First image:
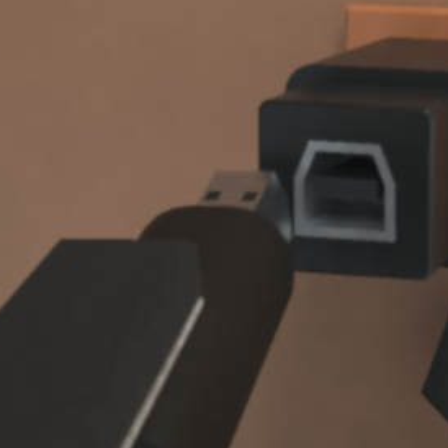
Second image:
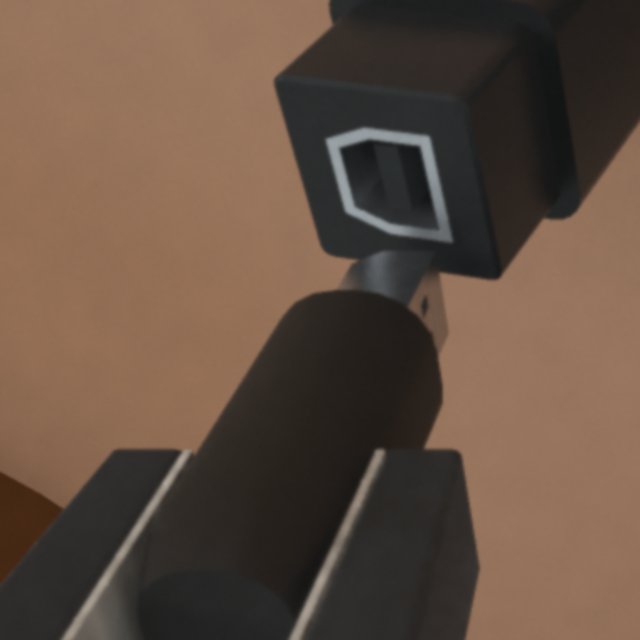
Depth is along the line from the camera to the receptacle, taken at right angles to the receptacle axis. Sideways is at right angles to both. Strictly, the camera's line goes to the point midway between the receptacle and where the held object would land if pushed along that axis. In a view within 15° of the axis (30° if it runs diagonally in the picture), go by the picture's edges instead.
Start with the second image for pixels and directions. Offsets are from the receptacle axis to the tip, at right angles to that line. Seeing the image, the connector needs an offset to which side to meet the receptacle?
The left
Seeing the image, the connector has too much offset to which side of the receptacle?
The right
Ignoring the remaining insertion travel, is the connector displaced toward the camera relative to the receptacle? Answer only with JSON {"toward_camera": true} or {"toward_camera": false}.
{"toward_camera": false}
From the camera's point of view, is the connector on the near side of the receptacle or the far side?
The far side.
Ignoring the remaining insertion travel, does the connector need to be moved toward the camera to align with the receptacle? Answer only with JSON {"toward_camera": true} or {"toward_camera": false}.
{"toward_camera": true}
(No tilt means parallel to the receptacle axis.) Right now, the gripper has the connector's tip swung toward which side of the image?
Left
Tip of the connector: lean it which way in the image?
Right
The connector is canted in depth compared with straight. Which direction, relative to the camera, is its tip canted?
Away from the camera
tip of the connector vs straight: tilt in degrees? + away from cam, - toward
+16.0°
